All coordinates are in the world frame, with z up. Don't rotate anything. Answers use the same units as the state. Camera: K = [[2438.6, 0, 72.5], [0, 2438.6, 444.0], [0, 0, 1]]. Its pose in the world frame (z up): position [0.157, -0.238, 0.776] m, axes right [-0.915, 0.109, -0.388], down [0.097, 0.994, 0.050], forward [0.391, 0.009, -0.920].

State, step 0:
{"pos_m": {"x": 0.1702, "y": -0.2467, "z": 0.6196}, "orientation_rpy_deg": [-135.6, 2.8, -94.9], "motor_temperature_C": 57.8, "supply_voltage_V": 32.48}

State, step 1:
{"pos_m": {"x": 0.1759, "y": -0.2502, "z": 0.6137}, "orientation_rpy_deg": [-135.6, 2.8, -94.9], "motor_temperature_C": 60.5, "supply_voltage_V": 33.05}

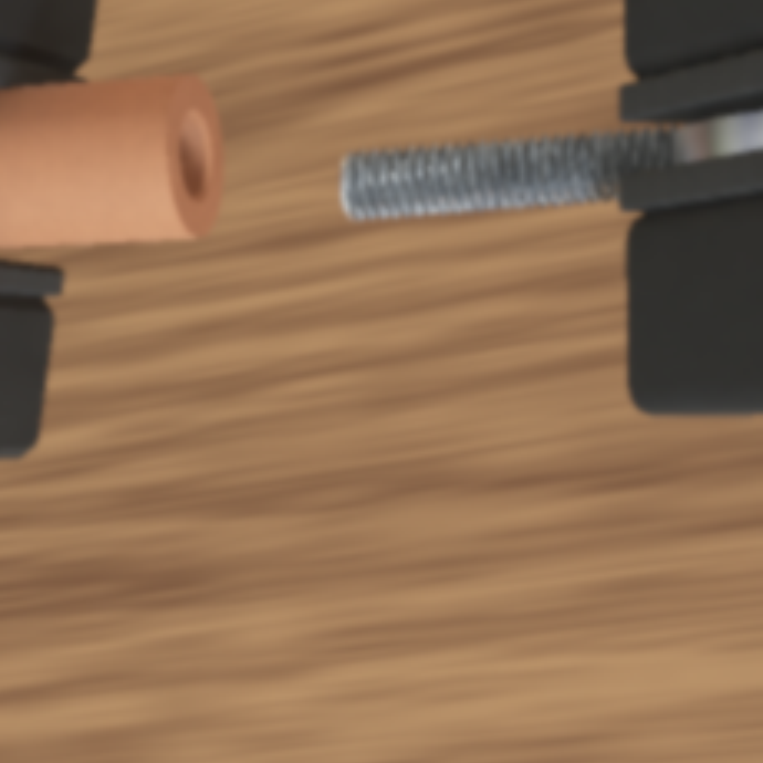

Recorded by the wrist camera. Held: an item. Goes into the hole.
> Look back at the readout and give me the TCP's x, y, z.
{"x": 0.1759, "y": -0.2502, "z": 0.6137}
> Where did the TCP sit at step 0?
{"x": 0.1702, "y": -0.2467, "z": 0.6196}
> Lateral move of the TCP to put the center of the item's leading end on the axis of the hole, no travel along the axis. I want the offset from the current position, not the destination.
{"x": -0.0002, "y": -0.0027, "z": -0.0010}
